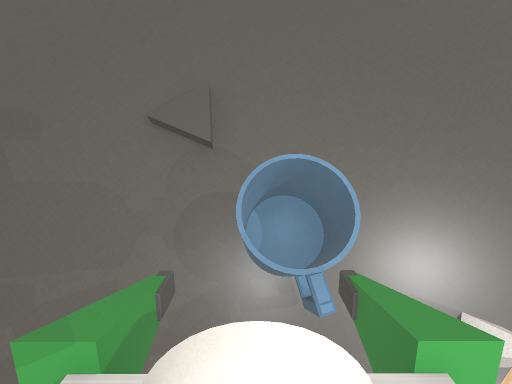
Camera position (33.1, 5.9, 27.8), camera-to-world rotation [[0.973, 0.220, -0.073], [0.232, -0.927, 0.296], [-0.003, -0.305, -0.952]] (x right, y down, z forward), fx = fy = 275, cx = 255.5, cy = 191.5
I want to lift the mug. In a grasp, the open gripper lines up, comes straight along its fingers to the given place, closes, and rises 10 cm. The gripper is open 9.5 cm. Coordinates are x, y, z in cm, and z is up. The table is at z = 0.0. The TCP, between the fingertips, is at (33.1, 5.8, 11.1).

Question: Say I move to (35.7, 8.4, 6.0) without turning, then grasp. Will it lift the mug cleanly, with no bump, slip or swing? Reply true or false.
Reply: true

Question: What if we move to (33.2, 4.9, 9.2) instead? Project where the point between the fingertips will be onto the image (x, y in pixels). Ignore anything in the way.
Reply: (254, 296)

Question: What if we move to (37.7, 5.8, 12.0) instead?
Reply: (339, 302)
